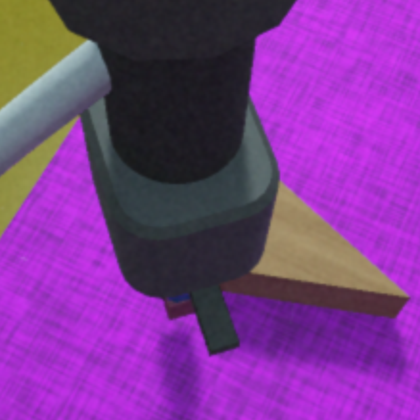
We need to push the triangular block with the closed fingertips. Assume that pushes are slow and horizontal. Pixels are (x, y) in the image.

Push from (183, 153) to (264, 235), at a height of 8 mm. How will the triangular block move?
It slides along with almost no turn.
